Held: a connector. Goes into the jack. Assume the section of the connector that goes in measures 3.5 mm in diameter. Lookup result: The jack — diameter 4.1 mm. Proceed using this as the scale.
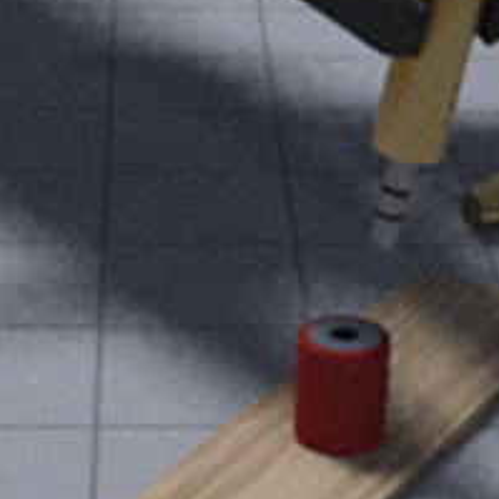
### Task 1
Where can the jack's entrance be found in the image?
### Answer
(344, 334)
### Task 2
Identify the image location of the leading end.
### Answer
(382, 244)
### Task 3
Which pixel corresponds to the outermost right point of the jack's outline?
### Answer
(360, 335)
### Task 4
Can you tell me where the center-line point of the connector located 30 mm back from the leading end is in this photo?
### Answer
(437, 27)
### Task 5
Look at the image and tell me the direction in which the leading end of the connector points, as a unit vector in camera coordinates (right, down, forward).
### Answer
[-0.19, 0.80, 0.56]
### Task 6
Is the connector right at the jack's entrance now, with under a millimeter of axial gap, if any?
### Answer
no
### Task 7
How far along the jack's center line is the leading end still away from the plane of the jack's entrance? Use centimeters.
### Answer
1.26 cm
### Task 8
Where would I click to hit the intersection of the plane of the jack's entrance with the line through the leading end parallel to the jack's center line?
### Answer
(377, 332)
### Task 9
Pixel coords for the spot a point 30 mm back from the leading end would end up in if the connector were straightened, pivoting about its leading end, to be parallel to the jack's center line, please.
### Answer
(396, 15)
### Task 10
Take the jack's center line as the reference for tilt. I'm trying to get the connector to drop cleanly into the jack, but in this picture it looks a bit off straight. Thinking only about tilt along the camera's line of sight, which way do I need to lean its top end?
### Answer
Away from the camera
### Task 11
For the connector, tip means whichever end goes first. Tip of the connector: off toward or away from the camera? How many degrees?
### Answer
Away, 4.4°
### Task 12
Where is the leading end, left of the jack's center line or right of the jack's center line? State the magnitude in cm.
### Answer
right, 0.43 cm
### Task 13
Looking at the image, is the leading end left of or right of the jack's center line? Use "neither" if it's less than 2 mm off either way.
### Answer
right
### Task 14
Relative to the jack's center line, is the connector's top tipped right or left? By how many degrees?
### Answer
right, 9.6 degrees
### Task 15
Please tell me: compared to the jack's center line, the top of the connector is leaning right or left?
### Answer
right
